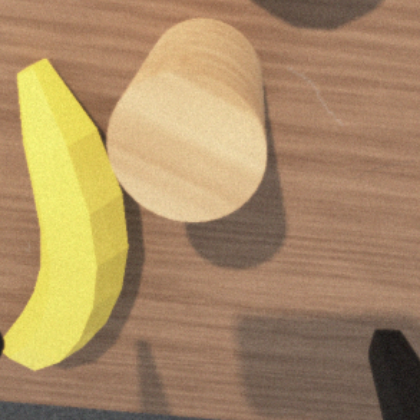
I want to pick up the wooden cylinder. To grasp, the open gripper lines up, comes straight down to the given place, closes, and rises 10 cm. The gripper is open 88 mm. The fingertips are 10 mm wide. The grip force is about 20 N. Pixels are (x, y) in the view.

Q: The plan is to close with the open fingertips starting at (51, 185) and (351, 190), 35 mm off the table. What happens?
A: It slips out as the fingers close.
